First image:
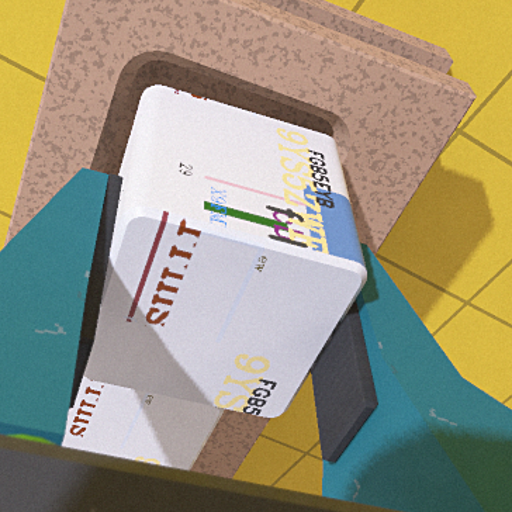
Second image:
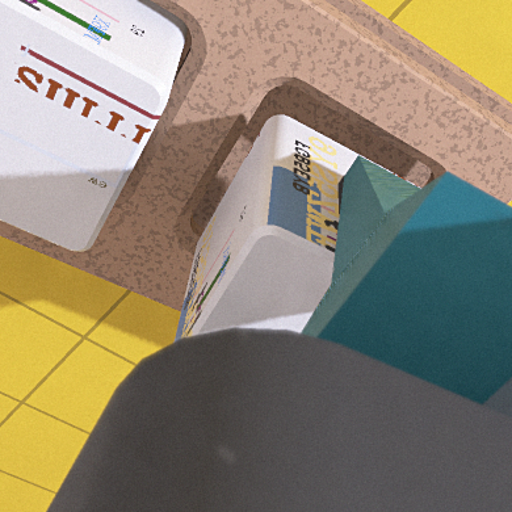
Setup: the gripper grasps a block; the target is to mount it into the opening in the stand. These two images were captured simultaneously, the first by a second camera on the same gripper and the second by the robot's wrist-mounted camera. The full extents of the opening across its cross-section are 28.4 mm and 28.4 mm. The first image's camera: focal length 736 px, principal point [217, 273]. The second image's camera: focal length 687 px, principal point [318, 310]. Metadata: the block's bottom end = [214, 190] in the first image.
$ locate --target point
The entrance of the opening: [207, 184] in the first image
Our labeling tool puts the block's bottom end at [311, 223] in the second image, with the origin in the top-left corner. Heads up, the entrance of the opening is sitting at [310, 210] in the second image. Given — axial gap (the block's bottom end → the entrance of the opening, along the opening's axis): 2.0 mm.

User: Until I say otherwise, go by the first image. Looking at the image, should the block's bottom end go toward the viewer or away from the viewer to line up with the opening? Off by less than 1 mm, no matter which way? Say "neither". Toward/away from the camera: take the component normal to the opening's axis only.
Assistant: neither

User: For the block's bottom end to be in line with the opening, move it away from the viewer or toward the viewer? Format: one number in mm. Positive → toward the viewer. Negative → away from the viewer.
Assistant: -0.3

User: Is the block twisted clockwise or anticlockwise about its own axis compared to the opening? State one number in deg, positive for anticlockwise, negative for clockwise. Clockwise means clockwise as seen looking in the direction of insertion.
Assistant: 3

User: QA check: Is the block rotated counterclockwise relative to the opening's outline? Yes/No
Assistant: Yes

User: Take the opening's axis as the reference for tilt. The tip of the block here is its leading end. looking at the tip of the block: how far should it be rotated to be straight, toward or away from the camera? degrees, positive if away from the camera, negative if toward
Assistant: +2°

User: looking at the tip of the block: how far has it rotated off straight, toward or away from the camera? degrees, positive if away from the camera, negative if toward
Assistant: -2°

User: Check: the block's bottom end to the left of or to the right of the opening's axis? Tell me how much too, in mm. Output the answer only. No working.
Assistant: right, 0.9 mm

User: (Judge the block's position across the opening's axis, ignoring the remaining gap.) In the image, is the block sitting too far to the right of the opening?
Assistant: Yes

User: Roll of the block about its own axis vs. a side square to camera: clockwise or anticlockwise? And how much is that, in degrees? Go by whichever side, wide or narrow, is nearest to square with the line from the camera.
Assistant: clockwise, 18°
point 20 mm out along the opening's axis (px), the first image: [207, 271]
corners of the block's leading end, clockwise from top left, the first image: [150, 84], [334, 139], [267, 276], [106, 236]
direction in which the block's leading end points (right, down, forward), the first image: [0.00, -0.65, 0.76]
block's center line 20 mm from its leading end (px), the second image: [310, 312]
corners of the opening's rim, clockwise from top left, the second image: [276, 82], [446, 182], [336, 309], [181, 237]
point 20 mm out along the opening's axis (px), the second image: [315, 297]
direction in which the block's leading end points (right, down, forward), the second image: [0.00, -0.65, 0.76]
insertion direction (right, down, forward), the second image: [-0.04, -0.66, 0.75]
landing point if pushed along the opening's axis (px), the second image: [311, 216]
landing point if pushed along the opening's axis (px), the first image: [214, 183]
